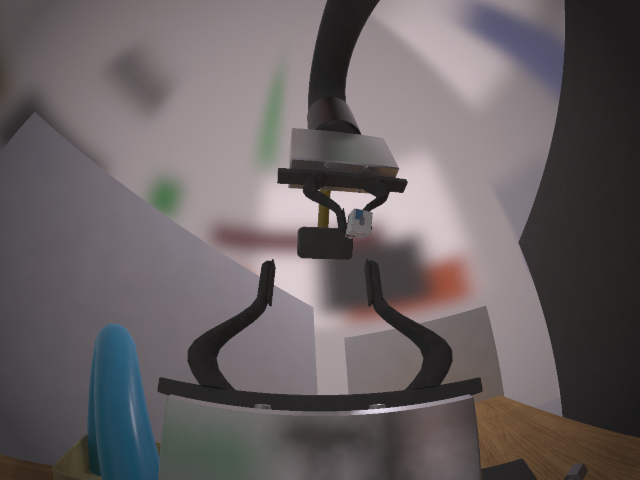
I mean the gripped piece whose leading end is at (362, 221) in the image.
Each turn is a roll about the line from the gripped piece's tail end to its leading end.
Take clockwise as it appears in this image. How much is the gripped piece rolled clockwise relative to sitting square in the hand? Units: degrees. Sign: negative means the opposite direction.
8
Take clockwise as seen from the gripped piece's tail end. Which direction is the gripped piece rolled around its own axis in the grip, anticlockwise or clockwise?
anticlockwise
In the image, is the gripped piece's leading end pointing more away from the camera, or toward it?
toward
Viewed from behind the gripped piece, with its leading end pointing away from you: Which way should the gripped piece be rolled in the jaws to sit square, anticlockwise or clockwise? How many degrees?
8° clockwise
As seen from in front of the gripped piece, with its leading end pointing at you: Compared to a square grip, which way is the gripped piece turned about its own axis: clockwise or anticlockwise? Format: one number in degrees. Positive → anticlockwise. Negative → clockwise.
-8
